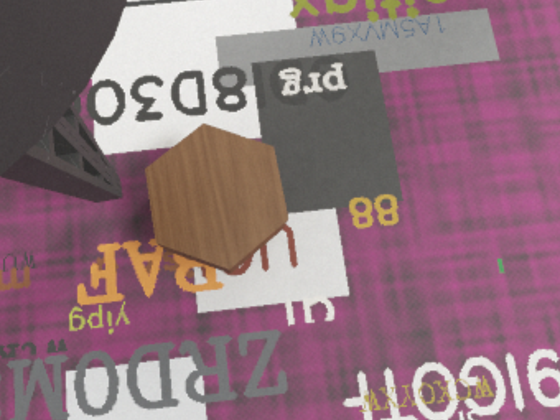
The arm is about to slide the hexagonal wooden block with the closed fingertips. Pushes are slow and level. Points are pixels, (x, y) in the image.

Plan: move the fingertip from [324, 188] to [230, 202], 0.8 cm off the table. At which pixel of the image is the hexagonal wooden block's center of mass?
[217, 201]

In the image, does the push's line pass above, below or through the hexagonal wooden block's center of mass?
Through it

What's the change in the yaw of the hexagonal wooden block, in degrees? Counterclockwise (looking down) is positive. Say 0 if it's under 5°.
0
